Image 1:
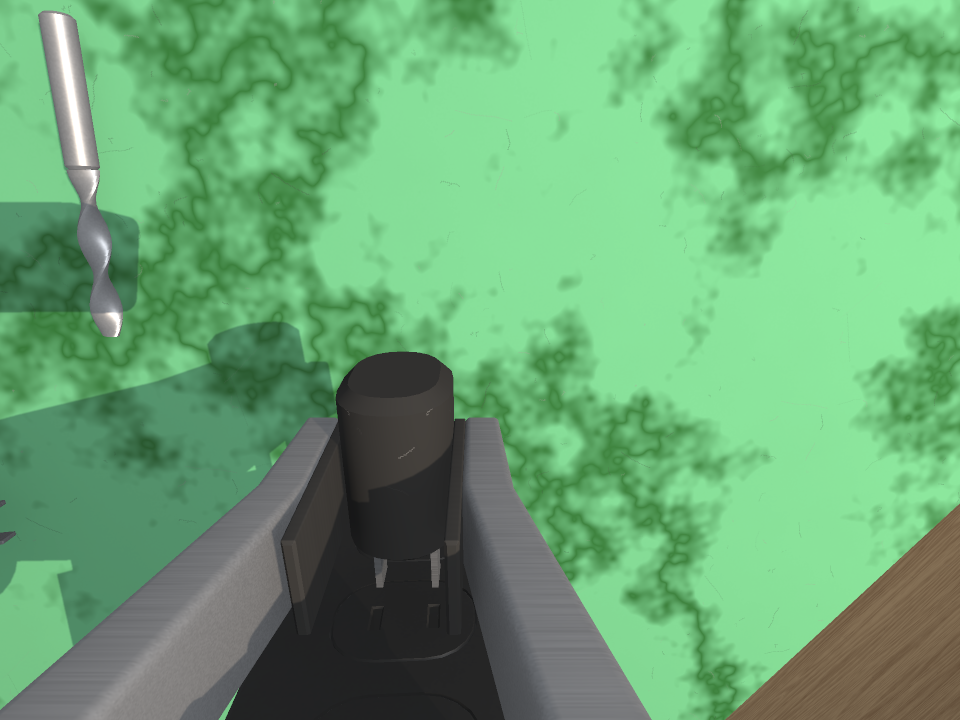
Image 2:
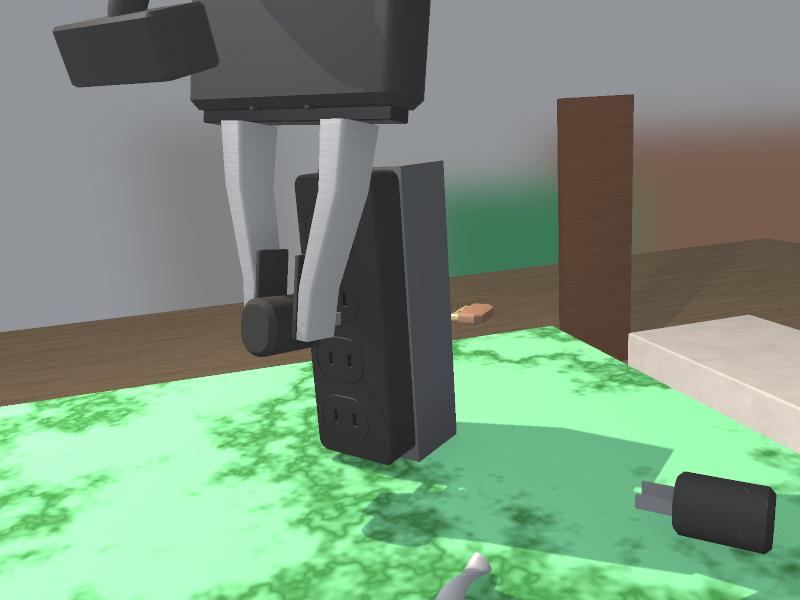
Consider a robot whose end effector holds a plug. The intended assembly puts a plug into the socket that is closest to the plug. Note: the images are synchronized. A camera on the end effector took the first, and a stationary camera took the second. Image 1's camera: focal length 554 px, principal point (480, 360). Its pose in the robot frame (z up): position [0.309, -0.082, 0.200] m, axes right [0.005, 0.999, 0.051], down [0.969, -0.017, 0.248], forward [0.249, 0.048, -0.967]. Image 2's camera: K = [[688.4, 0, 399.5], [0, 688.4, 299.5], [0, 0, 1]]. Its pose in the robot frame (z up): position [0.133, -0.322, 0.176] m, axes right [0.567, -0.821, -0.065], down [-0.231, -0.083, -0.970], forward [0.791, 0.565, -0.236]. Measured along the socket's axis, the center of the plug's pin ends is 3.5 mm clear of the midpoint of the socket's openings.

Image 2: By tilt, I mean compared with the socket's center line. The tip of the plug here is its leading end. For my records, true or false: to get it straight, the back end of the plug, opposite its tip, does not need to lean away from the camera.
False
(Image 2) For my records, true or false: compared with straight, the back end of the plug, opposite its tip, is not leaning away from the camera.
True
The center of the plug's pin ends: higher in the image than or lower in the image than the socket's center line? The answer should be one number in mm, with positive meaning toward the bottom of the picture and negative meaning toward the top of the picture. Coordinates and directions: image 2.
+8
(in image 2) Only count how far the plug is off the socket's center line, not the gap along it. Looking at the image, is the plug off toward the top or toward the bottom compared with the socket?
It's off toward the bottom of the image.
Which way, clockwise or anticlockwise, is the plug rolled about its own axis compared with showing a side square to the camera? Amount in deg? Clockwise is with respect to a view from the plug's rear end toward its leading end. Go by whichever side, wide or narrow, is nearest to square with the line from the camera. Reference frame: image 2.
Clockwise, 15 degrees
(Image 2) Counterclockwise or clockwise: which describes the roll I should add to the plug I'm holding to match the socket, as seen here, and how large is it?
Counterclockwise, 3°.
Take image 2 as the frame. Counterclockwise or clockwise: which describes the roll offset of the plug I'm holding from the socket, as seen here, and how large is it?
Clockwise, 3°.
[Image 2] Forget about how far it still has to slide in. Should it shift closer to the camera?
Yes
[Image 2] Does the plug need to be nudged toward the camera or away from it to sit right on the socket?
Toward it
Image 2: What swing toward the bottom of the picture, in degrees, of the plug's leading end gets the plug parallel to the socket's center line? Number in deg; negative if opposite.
-8
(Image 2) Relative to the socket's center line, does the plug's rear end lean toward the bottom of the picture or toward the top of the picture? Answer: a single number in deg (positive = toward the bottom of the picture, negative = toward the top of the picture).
-8
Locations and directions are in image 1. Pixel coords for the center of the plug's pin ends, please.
(409, 578)
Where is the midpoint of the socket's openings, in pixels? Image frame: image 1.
(404, 616)
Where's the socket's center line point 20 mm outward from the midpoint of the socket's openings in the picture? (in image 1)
(401, 536)
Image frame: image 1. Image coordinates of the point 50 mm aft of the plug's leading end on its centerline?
(396, 386)
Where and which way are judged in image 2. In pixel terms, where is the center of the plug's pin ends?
(330, 316)
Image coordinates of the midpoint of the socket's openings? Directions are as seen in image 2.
(334, 298)
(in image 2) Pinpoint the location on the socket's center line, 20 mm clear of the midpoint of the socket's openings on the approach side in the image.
(308, 307)
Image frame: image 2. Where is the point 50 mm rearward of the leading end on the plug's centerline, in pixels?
(259, 327)
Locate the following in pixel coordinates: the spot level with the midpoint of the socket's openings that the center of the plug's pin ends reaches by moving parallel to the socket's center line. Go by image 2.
(335, 314)
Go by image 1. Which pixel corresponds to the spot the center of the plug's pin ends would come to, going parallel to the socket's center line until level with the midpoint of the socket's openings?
(409, 591)
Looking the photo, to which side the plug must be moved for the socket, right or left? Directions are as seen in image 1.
Left
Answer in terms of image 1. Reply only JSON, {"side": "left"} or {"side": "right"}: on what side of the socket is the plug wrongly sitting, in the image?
{"side": "right"}
